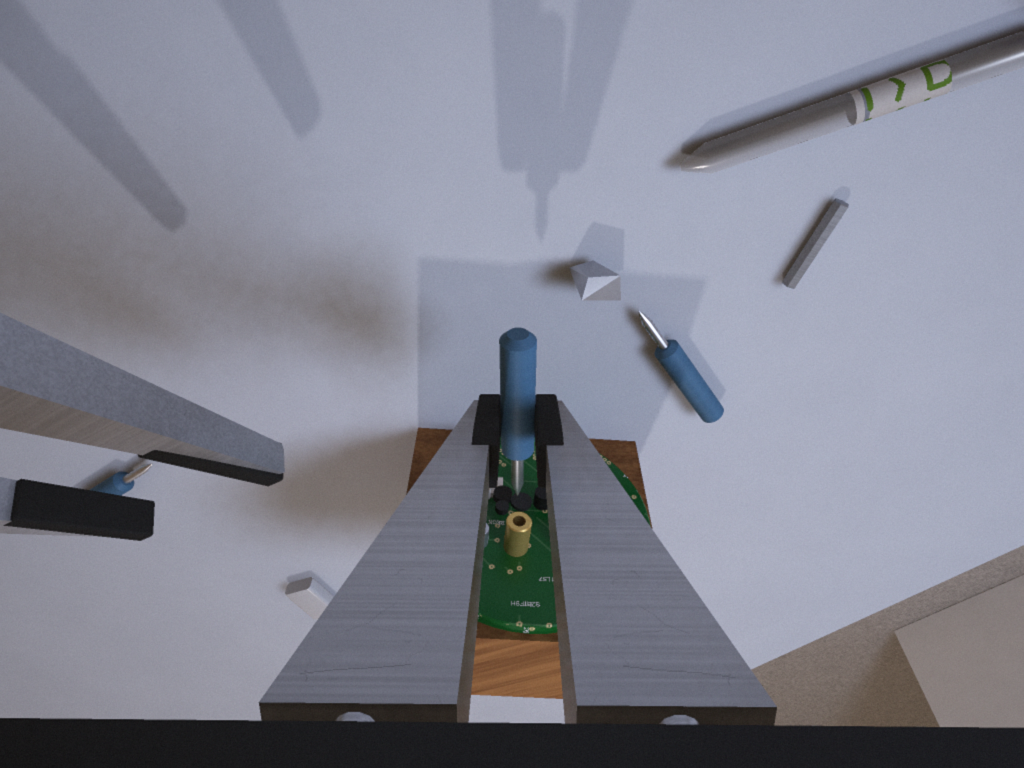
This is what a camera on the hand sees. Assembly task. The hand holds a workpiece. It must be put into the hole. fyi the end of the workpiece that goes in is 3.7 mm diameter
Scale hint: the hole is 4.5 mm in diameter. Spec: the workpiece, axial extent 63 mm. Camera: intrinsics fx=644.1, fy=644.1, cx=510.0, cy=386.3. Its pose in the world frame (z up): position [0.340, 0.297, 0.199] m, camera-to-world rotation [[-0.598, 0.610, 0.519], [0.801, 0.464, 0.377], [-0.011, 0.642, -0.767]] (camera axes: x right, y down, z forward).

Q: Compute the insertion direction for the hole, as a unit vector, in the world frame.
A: [0.84, 0.53, 0.00]
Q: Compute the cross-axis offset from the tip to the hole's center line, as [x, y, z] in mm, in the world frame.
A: [-1.0, 1.6, -1.9]
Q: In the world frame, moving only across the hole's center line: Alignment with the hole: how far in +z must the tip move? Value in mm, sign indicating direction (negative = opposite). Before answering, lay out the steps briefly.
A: Move right ≈ 1.7 mm, along [-0.53, 0.84, 0.10]
Move away from the camera ≈ 2.1 mm, along [-0.05, 0.09, -0.99]
z: 1.7 × 0.1 + 2.1 × -0.99 = -1.9 mm
Answer: -1.9
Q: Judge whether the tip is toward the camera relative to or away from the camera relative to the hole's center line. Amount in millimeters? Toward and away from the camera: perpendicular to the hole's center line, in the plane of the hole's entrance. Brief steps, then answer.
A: Tip at (517, 494), hole at (519, 521)
Gap along the axis ≈ 15.5 mm
Pushed straight in, it lands at (513, 525)
Its miss has a component of 5.0 px toward the camera
Scale that way ≈ 2.39 px/mm
Offset = 5.0 / 2.39 = 2.1 mm
Answer: 2.1 mm toward
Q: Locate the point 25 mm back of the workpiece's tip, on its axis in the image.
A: (517, 438)
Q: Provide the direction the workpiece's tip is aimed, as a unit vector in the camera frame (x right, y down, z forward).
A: [0.00, 0.77, 0.64]
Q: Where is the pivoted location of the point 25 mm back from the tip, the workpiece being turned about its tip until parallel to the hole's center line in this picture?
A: (524, 438)
